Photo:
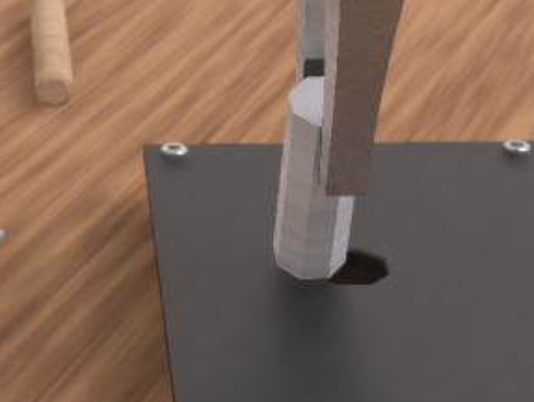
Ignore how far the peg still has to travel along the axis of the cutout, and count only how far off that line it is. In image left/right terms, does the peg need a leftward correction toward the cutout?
No

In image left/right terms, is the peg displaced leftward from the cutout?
Yes

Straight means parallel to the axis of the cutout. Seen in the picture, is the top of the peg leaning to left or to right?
right

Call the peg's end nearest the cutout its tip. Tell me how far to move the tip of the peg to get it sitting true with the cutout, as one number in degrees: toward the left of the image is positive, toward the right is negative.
-3°

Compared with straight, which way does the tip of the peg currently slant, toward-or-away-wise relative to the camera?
Away from the camera
